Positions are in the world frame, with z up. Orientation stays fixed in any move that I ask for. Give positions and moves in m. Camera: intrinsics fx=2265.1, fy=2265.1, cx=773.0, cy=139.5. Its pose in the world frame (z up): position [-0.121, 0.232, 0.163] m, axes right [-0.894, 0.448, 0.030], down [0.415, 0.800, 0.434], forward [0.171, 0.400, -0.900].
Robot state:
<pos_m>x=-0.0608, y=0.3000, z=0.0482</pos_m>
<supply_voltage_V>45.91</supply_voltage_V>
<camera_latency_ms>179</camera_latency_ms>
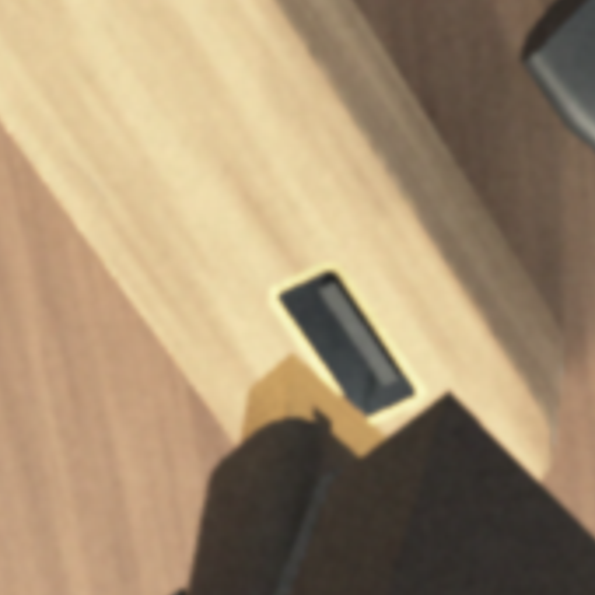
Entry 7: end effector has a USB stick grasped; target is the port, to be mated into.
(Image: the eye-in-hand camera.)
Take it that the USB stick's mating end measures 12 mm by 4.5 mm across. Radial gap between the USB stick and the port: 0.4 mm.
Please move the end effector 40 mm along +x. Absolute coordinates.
x=-0.0208, y=0.3000, z=0.0482

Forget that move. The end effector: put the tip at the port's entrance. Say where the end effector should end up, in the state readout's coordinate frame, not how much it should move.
x=-0.0605, y=0.3000, z=0.0371
